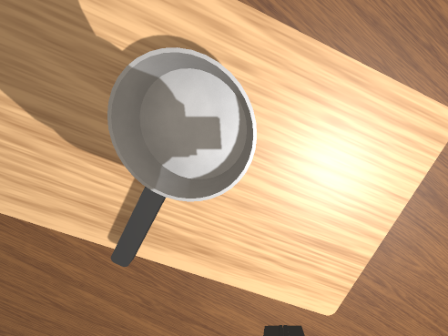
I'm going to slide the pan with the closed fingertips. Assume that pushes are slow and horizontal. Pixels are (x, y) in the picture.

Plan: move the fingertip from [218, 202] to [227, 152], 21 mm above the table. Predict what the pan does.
It slides, and turns counterclockwise by about 25° (seen from above).
